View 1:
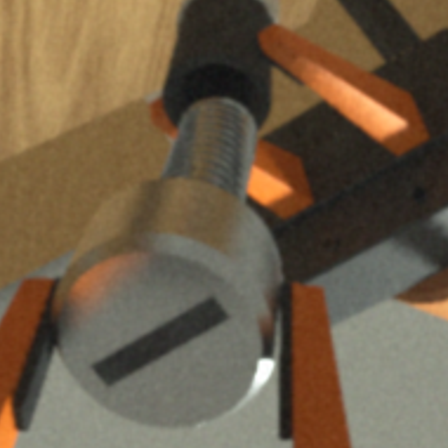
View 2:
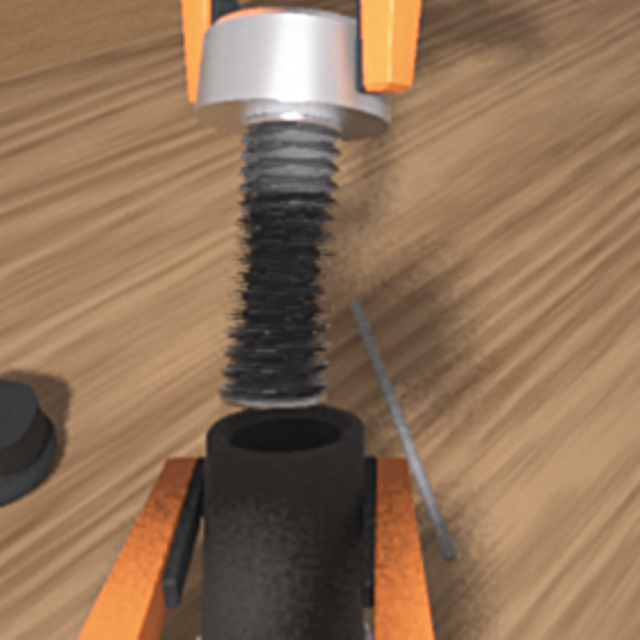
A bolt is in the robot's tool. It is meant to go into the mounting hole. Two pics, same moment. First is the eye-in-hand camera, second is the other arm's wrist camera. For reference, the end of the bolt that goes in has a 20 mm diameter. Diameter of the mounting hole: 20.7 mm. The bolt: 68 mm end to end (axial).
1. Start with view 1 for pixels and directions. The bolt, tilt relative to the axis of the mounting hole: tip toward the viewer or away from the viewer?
Away

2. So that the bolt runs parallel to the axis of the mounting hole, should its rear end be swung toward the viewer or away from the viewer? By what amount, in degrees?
Away, 8 degrees

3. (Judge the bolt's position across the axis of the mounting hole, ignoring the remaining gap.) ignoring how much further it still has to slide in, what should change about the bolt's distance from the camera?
make it closer

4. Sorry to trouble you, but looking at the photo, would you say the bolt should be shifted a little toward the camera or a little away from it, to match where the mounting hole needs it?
toward
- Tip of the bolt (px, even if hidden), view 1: x=219, y=131
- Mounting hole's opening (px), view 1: x=216, y=101
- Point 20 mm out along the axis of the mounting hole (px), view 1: x=209, y=152
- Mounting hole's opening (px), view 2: x=286, y=427
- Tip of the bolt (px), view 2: x=272, y=400
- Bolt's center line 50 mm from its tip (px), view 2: x=293, y=125
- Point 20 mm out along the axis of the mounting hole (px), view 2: x=288, y=314
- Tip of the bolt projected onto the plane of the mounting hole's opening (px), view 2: x=272, y=436
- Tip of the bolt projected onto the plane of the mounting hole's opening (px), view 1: x=221, y=116
